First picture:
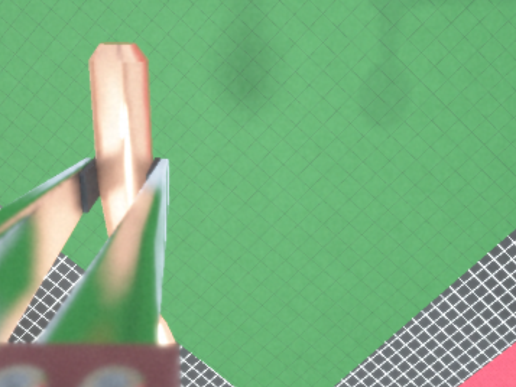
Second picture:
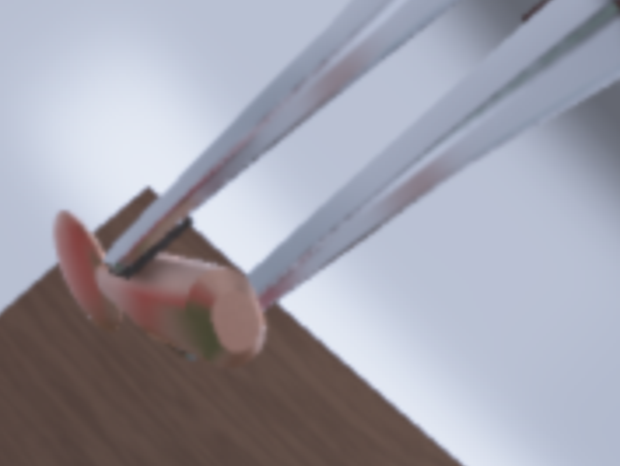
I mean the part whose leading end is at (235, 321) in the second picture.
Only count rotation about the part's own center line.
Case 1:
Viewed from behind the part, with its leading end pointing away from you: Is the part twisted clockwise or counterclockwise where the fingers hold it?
Counterclockwise
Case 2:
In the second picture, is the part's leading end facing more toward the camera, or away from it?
Toward
